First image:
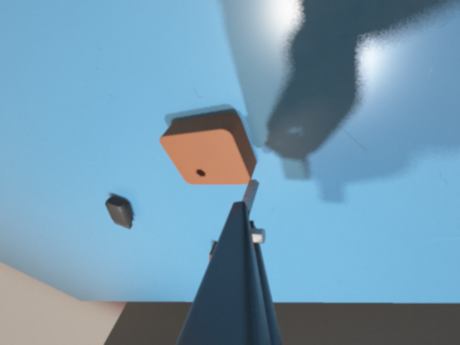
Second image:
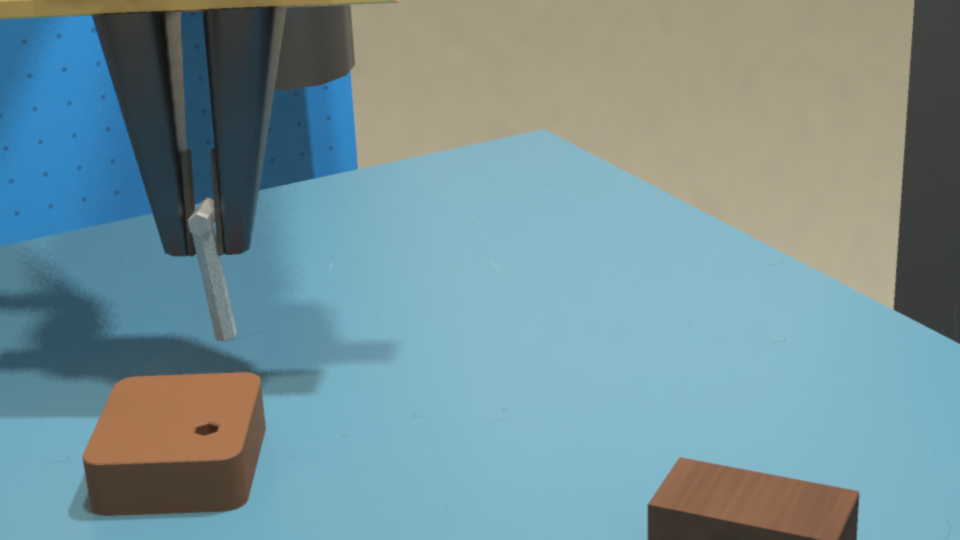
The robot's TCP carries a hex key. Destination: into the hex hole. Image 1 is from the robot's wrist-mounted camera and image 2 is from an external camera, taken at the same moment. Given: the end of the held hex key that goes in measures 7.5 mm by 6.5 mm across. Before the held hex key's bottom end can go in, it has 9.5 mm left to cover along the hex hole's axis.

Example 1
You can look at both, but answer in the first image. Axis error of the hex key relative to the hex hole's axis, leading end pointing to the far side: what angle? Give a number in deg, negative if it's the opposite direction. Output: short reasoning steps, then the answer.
If it were straight, the hex key would be seen about 50° from end-on
It's seen about 43° from end-on
Its tail end leans 50 - 43 = 7° to the near side, so its leading end points to the far side
=> 7
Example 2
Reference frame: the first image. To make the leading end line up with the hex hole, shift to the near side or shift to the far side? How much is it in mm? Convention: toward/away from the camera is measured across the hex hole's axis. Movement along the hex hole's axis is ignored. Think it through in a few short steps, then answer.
The first image: leading end at (253, 182), hex hole at (200, 173)
The second image: leading end at (226, 337), hex hole at (206, 428)
Let g be the gap along the axis, d the offset away from the first image's camera, and s the offset to the right in the first image
s ≈ 35.8 mm
In the first image it looks -10.7 mm out along the axis: 0.8 g + 0.59 d - 0.07 s = -10.7
In the second image it looks 28.9 mm out along the axis: 0.88 g - 0.36 d + 0.3 s = 28.9
Solving: g = 9.6 mm, d = -26.9 mm
=> far side, 26.9 mm
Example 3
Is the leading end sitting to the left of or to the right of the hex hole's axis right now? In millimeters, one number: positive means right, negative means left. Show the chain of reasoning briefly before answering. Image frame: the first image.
Leading end at (253, 182), hex hole at (200, 173)
Gap along the axis ≈ 9.5 mm
Pushed straight in, it lands at (257, 172)
Its miss has a component of 51.3 px right
Scale that way ≈ 1.43 px/mm
Offset = 51.3 / 1.43 = 35.9 mm
=> 35.9
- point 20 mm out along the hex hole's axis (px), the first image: (189, 193)
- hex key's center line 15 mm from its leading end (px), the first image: (248, 199)
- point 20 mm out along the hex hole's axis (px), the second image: (198, 370)
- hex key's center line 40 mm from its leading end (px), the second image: (201, 224)
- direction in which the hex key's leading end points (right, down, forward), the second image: [0.15, 0.93, 0.33]
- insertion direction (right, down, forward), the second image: [0.04, 0.92, 0.40]
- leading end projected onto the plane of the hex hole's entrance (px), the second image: (229, 363)
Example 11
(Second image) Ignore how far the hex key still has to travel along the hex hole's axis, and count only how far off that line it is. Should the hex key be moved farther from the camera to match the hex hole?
No
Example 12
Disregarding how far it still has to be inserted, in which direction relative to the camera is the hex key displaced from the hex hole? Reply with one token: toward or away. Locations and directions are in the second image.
away
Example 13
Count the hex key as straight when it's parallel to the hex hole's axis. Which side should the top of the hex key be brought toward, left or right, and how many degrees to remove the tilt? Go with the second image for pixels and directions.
Right, 5°
